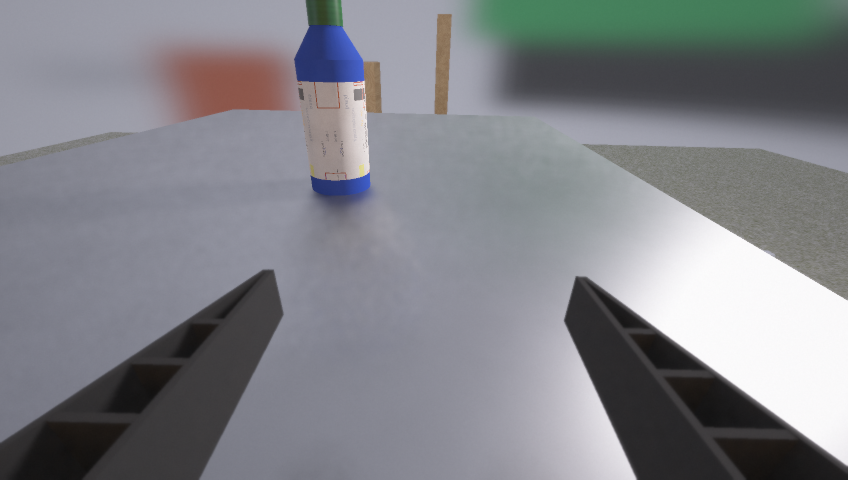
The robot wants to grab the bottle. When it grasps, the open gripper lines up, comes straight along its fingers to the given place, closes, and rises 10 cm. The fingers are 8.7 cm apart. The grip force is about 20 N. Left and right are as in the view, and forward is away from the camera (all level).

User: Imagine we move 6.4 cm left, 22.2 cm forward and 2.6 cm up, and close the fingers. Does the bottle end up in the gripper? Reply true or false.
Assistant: false

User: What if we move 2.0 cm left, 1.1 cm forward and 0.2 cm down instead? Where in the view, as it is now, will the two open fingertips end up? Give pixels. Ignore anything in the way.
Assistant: (233, 276) and (495, 282)

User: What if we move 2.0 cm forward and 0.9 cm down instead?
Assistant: (304, 280) and (543, 285)

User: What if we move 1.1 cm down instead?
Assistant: (285, 320) and (562, 326)

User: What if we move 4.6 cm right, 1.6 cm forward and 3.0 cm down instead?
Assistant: (428, 333) and (655, 339)

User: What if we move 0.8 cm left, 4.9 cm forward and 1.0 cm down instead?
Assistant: (307, 244) and (505, 249)

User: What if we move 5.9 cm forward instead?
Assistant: (327, 213) and (520, 218)
